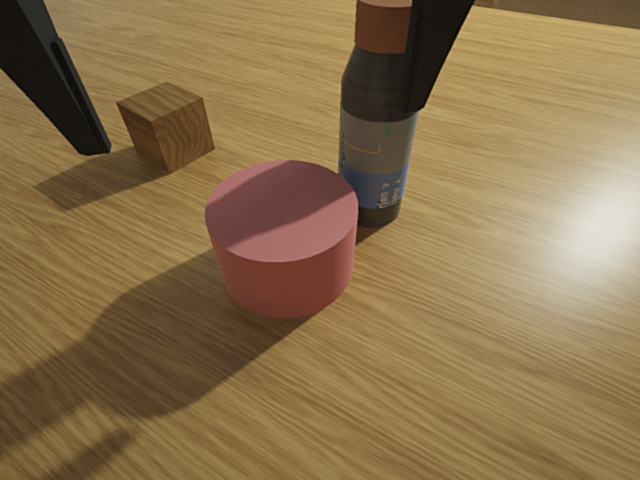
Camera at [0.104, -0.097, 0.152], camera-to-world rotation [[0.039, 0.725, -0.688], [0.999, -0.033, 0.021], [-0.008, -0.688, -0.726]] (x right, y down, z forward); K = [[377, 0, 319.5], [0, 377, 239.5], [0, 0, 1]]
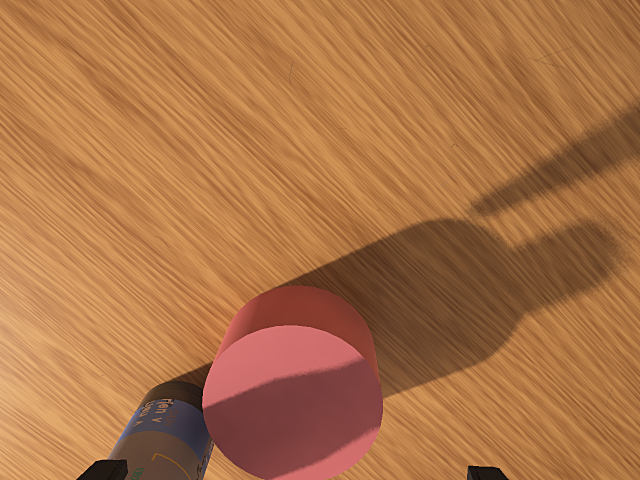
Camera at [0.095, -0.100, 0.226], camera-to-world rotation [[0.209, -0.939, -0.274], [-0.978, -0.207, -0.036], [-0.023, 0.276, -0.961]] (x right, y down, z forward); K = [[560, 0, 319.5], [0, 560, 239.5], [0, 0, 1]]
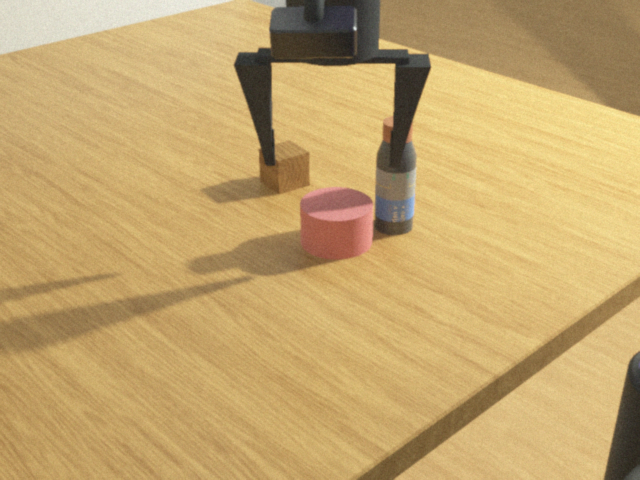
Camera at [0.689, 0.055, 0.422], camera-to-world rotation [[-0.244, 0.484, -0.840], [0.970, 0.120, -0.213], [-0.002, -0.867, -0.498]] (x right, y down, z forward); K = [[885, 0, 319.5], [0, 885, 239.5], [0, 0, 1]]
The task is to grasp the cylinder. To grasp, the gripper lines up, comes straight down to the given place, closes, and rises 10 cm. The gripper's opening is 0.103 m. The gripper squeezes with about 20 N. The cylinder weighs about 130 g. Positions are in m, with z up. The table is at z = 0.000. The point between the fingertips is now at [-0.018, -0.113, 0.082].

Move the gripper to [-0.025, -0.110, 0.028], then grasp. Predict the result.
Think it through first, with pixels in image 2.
Open fingertips: [165, 389] and [423, 392]
Their height above the table: 0.028 m
Way in: clear.
The fingers overlap it by 0.013 m from their tips.
Width at the pads: 0.067 m
Once gripped, the pads press on it head-on.
Weight: about 130 g
Center of mass: [295, 380], 0.000 m horizontally from the middle of where it's gripped
The pads can hold that.
Answer: It's held firmly, and lifts cleanly.
